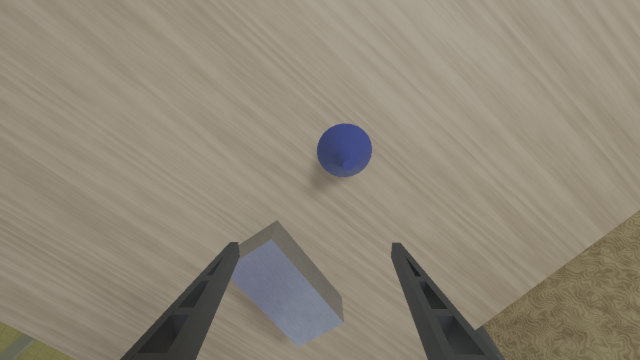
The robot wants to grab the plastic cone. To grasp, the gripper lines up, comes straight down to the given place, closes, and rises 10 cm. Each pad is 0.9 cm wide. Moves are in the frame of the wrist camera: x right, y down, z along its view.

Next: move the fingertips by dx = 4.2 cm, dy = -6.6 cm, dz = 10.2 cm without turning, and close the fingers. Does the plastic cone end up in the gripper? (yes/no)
no
